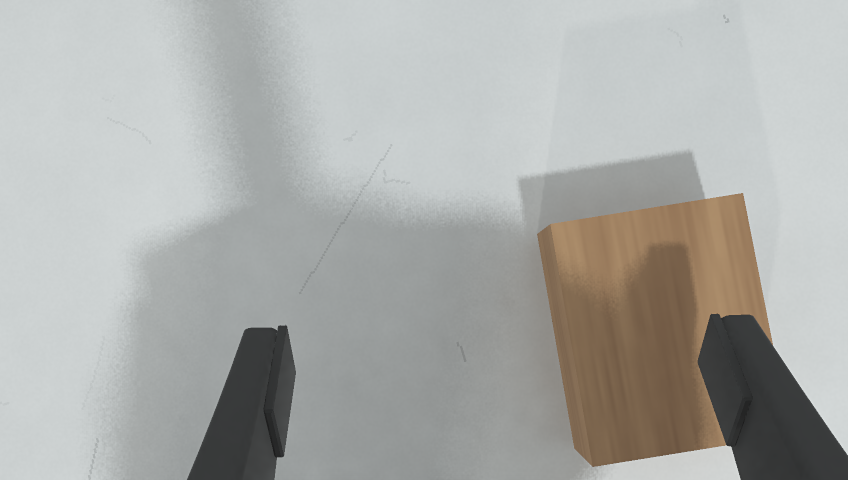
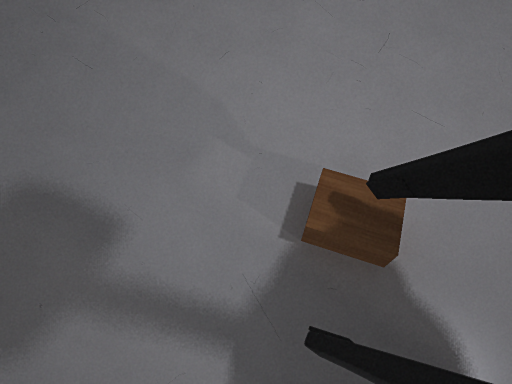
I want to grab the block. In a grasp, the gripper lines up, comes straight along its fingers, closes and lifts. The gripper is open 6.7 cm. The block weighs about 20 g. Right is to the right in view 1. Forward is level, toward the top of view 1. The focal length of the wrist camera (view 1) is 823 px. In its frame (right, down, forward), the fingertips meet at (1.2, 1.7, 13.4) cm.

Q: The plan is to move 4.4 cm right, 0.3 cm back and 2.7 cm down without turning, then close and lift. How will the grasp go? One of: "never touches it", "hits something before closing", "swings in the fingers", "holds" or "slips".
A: holds

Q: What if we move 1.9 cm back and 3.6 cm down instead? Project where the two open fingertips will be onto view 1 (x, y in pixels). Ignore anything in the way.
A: (320, 435) and (648, 426)
